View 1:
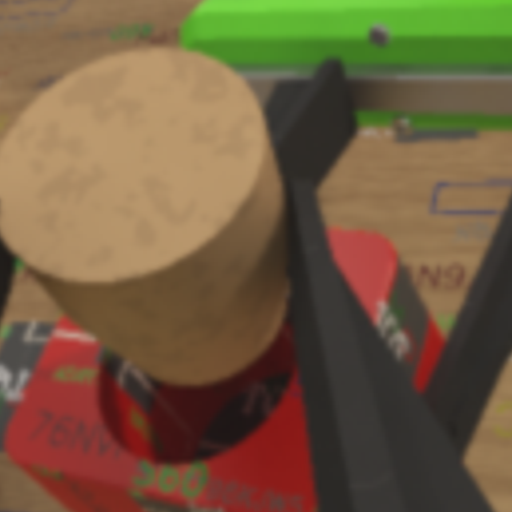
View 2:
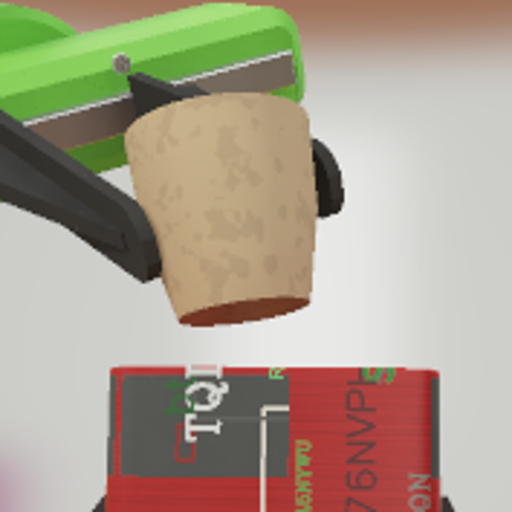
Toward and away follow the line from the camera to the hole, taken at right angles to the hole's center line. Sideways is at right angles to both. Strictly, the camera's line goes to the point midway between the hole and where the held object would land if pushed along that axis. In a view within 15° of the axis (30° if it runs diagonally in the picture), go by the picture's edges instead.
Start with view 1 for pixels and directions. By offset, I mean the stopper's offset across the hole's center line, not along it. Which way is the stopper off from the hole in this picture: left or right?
right
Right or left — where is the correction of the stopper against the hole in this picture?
Left
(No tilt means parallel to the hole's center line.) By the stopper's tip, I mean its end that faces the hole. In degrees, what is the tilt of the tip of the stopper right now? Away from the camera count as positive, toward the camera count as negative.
+8°
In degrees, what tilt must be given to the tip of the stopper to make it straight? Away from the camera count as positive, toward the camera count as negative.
-8°
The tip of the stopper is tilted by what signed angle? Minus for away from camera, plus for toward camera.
-8°
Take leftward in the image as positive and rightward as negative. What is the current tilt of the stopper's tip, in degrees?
6°
